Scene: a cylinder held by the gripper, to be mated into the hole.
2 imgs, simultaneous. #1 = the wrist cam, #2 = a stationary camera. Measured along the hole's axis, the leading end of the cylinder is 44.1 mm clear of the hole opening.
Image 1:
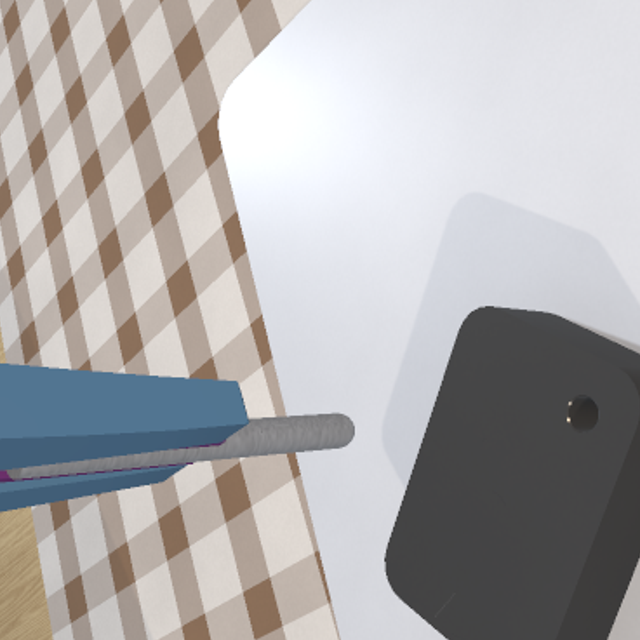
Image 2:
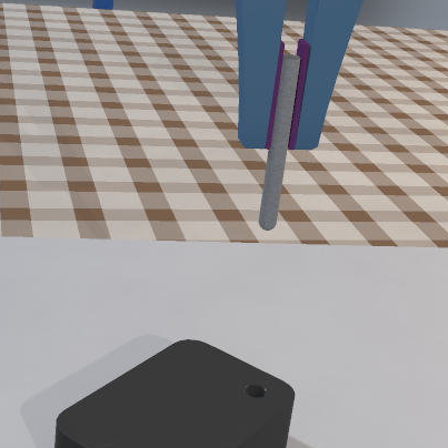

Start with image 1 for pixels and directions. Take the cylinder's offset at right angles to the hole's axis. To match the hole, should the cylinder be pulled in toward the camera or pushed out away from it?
Pulled in
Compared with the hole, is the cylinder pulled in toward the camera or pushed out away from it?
Pushed out
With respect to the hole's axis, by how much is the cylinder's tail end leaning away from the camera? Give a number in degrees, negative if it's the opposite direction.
0
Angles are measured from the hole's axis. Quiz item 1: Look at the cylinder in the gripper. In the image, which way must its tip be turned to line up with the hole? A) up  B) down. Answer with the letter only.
B
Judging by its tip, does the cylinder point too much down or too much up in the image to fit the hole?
up
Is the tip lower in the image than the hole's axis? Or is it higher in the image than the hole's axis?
Lower
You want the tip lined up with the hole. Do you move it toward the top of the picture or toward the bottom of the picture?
Up
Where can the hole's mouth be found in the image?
(582, 414)
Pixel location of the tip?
(350, 429)
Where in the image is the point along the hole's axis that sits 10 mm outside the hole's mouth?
(542, 414)
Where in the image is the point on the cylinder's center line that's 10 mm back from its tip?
(284, 434)
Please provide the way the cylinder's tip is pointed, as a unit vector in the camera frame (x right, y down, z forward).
[0.72, 0.02, 0.69]
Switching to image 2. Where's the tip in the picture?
(266, 229)
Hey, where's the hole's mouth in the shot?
(255, 390)
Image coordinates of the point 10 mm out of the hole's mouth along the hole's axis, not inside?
(260, 356)
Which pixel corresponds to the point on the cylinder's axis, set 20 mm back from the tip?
(277, 149)
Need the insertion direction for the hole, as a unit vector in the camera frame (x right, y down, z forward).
[-0.11, 0.93, 0.34]
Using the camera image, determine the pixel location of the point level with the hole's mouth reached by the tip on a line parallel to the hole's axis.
(242, 391)
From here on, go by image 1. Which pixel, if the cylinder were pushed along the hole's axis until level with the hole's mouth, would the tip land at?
(565, 423)
